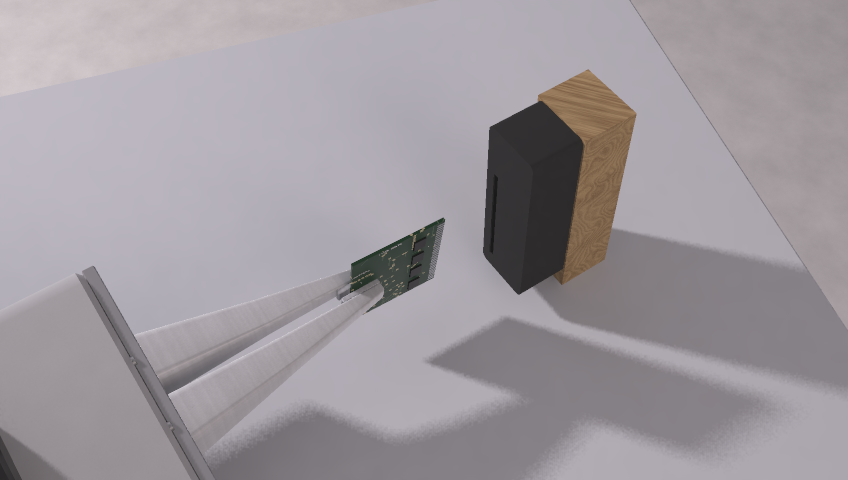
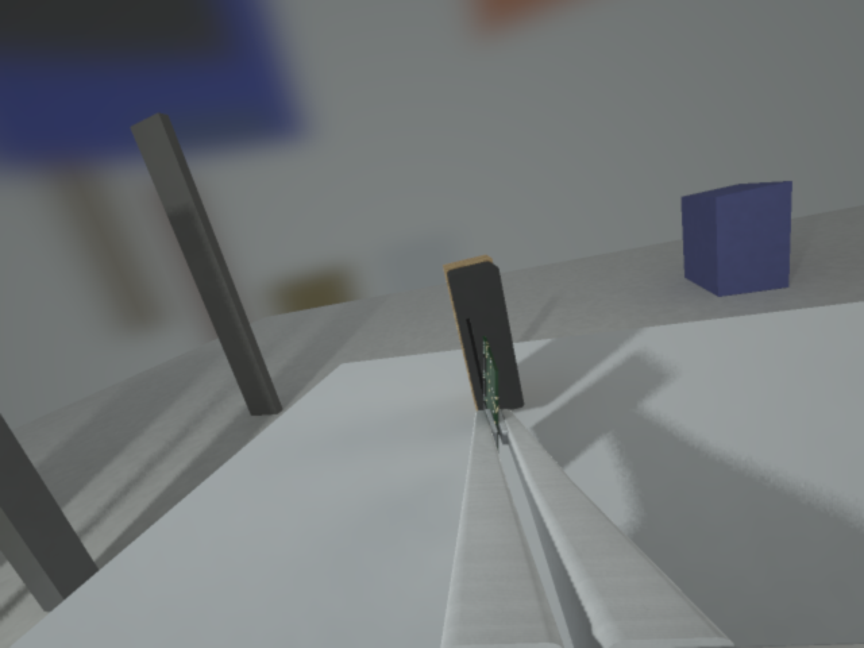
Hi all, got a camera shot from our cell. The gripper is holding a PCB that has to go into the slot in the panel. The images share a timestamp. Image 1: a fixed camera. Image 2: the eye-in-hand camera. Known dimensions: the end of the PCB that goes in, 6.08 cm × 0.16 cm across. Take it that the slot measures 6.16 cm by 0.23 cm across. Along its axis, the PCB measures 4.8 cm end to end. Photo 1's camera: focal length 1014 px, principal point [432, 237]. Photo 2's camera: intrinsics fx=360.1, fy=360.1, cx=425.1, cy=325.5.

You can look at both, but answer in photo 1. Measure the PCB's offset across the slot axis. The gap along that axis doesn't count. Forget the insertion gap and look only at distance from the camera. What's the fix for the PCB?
Move it toward the camera.
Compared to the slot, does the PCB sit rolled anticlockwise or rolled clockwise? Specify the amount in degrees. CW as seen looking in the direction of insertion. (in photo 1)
Clockwise, 10 deg
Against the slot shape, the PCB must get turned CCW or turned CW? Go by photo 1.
CCW
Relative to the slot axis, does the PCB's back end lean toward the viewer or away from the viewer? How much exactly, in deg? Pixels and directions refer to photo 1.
Away, 1 deg
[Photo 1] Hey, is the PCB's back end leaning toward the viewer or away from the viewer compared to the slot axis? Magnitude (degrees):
Away, 1 deg
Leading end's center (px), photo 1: [438, 249]
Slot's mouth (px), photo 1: [493, 216]
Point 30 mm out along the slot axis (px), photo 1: [442, 245]
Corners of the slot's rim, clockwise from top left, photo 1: [494, 175], [497, 178], [492, 254], [489, 251]
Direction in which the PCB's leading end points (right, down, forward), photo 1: [0.85, -0.43, 0.31]
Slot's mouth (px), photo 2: [477, 362]
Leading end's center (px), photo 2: [485, 386]
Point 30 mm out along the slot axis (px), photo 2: [484, 381]
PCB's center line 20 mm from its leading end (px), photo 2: [489, 402]
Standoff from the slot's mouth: 32.3 mm
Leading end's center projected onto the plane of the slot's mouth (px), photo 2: [477, 364]
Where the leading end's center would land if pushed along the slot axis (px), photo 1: [493, 218]
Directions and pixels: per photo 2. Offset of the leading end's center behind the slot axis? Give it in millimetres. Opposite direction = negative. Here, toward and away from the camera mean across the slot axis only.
1.7
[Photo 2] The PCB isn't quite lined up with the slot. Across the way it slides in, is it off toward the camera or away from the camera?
away
